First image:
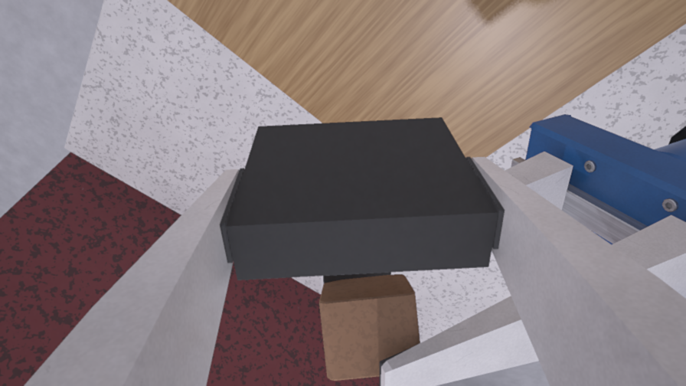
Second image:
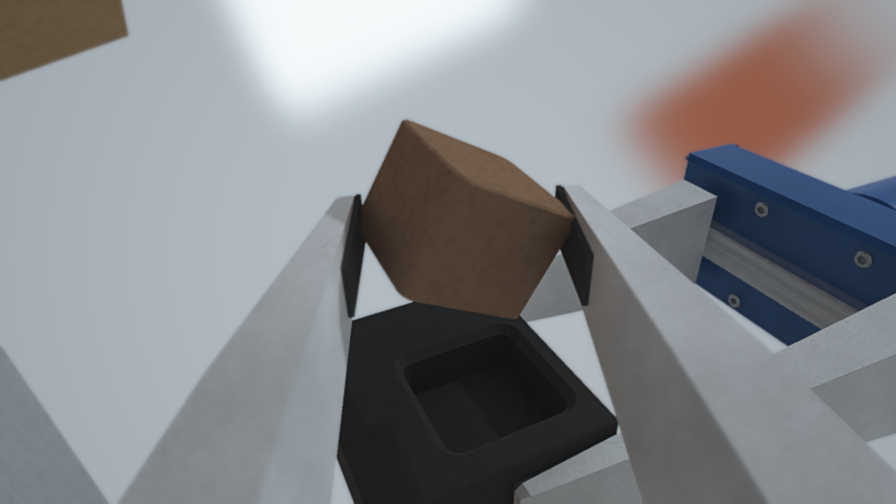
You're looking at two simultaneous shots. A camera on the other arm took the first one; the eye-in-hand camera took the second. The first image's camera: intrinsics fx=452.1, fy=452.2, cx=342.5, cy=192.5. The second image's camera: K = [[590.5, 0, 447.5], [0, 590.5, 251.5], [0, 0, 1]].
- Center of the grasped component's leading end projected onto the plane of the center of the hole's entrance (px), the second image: (440, 381)
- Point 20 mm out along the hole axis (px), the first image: (380, 278)
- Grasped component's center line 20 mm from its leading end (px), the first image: (371, 346)
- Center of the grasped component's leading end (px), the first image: (365, 286)
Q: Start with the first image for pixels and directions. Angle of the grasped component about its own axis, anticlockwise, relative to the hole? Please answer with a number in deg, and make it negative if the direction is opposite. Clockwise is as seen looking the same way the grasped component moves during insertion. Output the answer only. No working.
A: 0.4
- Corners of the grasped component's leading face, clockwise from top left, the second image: (352, 220), (458, 247), (520, 320), (401, 299)
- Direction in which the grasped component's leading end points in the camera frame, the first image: [-0.10, -0.99, -0.02]
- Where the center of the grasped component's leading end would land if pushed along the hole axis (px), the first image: (364, 206)
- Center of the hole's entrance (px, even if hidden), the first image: (381, 223)
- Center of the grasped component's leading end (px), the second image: (434, 269)
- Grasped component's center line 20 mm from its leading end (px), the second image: (480, 184)
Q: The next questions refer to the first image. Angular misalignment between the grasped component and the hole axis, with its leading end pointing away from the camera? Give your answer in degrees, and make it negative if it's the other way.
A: 29.7
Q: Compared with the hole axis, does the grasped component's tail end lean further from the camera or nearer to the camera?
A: Nearer
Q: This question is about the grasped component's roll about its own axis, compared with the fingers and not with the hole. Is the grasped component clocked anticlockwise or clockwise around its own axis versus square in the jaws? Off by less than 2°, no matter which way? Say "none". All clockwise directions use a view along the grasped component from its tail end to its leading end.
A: Anticlockwise
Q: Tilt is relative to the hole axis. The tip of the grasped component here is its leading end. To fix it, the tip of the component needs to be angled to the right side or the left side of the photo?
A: It needs to be angled to the right side.
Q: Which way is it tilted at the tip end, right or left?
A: left
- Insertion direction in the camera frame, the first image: [-0.04, -0.85, -0.52]
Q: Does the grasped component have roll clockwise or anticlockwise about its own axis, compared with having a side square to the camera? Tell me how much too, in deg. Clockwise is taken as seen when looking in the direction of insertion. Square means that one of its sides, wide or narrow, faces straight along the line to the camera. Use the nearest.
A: Clockwise, 0.8°
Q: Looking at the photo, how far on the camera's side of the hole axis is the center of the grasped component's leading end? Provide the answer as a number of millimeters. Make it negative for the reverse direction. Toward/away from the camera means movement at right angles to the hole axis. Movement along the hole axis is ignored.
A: -8.2
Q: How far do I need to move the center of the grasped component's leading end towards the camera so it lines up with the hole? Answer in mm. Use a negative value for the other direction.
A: 8.2
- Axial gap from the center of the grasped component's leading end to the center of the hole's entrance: 31.1 mm
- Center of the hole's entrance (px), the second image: (481, 380)
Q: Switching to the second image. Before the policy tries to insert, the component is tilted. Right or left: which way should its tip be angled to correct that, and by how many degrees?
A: Right, 28.4 degrees
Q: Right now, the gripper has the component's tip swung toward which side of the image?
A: Left
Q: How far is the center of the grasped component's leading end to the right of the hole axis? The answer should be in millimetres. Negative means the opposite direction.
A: -9.6
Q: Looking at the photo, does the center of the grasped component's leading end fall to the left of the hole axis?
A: Yes
